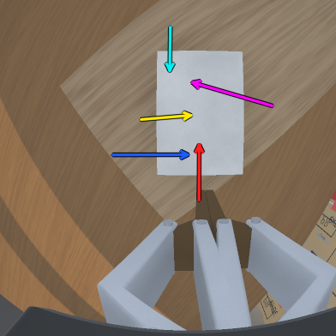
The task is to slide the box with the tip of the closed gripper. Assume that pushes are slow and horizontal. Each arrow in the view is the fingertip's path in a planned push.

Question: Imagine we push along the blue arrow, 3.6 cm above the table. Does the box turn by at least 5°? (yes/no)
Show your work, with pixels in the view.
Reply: The push goes from [113, 154] to [187, 154].
In the view, it goes mostly right.
The center of mass is at [199, 113].
The push's line passes below the center of mass.
Pushing right, below the center of mass, turns it counterclockwise.
Answer: yes
